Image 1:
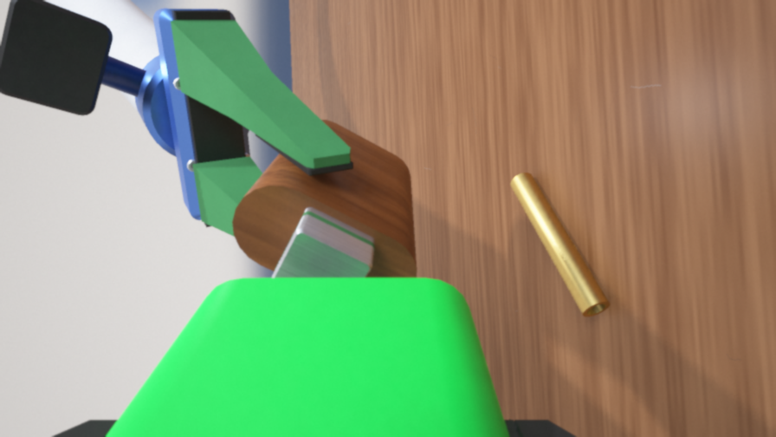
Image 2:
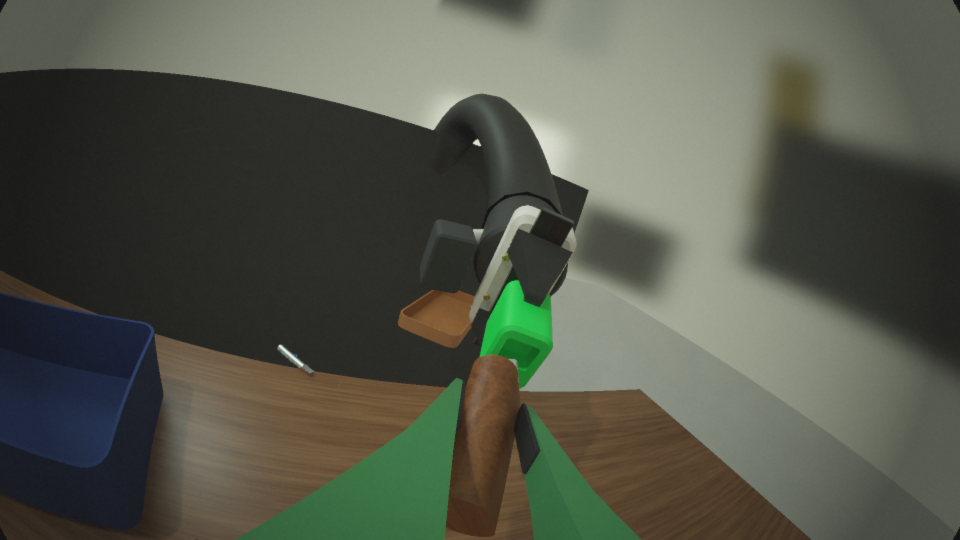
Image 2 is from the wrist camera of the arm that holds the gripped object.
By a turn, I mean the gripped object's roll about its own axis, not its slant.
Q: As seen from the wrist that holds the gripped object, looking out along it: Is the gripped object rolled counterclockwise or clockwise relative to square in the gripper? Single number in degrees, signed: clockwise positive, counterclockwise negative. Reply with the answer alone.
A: -28
